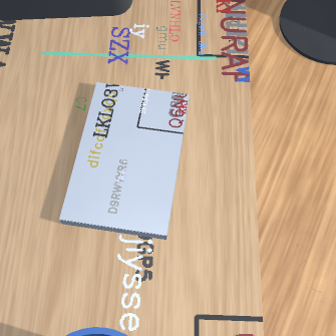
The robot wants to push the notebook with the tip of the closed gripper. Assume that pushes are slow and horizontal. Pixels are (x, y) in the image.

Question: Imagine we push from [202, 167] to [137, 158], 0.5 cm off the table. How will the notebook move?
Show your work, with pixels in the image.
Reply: In the image, it goes mostly left.
The center of mass is at [129, 155].
The push's line passes through the center of mass.
Pushing left, through the center of mass, slides it with almost no turn.
Answer: It slides along with almost no turn.
